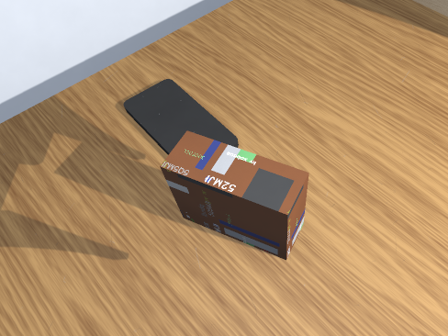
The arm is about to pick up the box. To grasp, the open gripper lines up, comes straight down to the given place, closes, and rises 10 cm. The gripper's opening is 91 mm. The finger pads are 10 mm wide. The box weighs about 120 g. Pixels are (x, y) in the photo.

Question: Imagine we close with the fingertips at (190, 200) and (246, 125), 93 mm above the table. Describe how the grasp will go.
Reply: The fingers miss it, and close on air.
